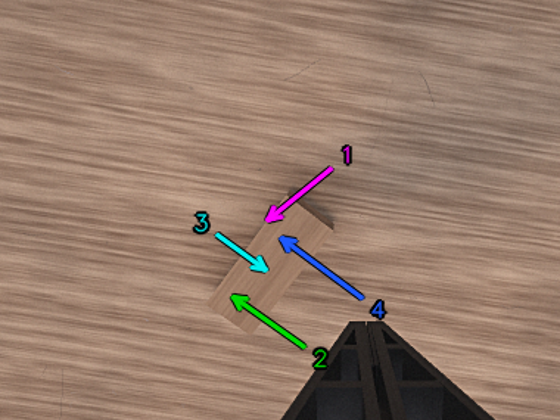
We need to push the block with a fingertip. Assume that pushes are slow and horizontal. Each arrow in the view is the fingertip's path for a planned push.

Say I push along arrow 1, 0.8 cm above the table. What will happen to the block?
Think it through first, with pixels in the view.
The push goes from [330, 169] to [268, 219].
In the view, it goes mostly left.
The center of mass is at [270, 263].
The push's line passes above the center of mass.
Pushing left, above the center of mass, turns it counterclockwise.
Answer: It slides, and turns counterclockwise by about 20° (seen from above).
